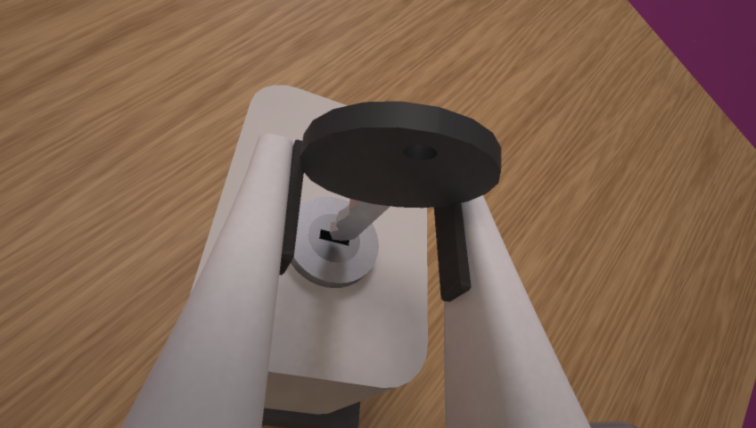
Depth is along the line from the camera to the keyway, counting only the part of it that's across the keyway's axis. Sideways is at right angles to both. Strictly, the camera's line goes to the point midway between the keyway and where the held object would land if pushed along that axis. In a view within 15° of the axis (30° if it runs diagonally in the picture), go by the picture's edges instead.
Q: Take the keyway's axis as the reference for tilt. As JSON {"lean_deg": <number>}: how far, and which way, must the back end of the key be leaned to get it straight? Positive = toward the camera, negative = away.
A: {"lean_deg": -16}
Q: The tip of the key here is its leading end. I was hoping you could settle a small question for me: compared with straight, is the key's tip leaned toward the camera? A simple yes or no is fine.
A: No
